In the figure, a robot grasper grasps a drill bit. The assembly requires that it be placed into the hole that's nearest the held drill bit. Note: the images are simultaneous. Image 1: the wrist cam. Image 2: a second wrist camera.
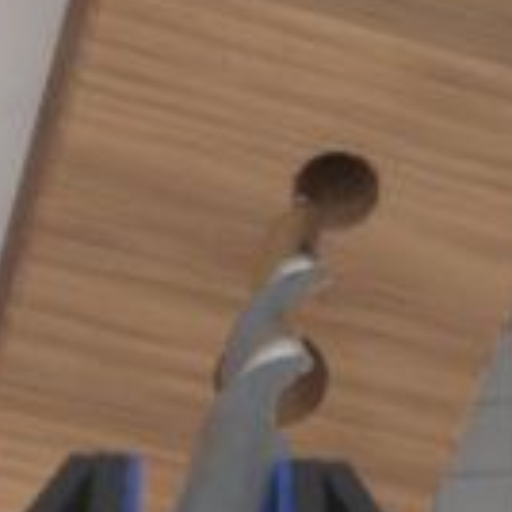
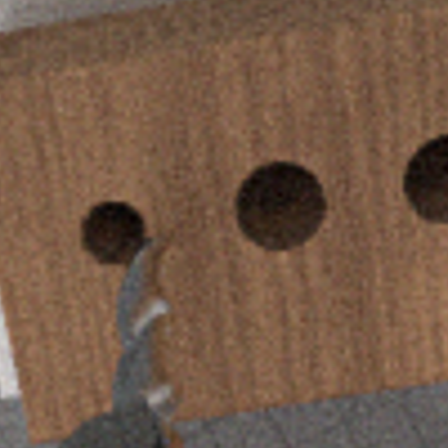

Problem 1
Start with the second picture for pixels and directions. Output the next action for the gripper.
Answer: Tilt the drill bit's back end 9 degrees to the near side, pivoting on its leading end. Shift the drill bit 3.5 mm left and 1.1 mm to the near side. Then push it straight in.
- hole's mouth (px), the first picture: (336, 192)
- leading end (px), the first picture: (302, 235)
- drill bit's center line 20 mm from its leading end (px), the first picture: (273, 340)
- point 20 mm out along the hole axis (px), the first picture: (351, 313)
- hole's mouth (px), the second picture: (114, 233)
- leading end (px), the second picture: (148, 250)
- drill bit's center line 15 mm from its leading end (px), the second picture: (148, 320)
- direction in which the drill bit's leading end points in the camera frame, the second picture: [-0.01, -0.56, 0.83]
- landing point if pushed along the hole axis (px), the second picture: (148, 245)
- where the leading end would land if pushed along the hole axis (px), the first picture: (301, 224)
